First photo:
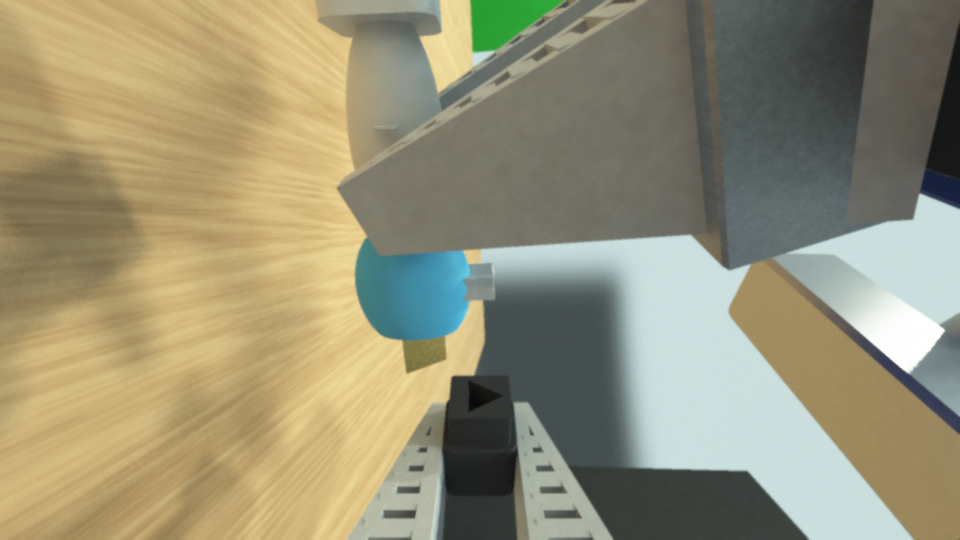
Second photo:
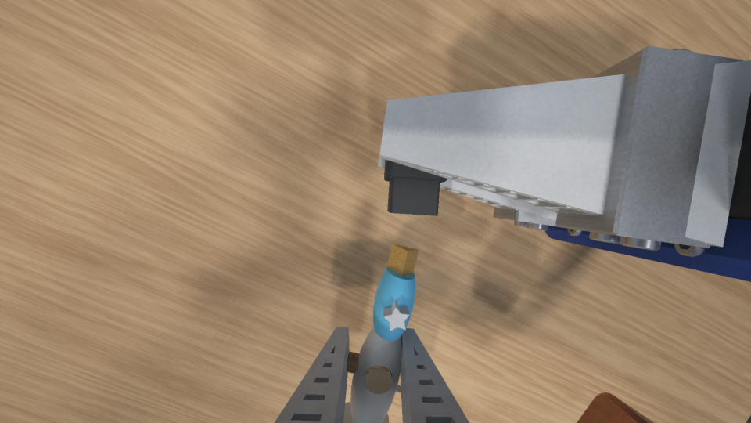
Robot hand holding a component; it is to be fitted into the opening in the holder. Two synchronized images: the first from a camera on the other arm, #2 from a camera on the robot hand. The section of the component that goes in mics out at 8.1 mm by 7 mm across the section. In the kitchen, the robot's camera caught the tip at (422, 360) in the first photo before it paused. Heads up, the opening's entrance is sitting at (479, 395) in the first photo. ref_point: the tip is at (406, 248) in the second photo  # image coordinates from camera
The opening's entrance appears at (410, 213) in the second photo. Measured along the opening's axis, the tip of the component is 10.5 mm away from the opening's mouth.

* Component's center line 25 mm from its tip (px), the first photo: (408, 233)
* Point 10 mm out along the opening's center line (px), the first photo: (479, 359)
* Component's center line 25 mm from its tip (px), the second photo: (386, 330)
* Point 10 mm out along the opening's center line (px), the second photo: (408, 252)
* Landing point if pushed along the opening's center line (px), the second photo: (408, 211)
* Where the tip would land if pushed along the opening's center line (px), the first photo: (426, 399)

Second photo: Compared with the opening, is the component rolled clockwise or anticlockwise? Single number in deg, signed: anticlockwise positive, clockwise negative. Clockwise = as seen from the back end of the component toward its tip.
1

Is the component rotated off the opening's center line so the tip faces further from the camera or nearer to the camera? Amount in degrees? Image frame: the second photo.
1° nearer

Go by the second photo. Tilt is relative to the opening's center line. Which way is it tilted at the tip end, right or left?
right

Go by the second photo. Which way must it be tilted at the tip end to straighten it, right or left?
left

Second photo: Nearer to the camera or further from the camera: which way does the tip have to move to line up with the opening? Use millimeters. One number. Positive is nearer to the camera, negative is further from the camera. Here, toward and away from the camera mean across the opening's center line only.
11.0

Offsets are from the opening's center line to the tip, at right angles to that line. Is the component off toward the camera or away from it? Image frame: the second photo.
away

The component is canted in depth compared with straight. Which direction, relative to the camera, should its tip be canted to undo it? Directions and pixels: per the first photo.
Away from the camera
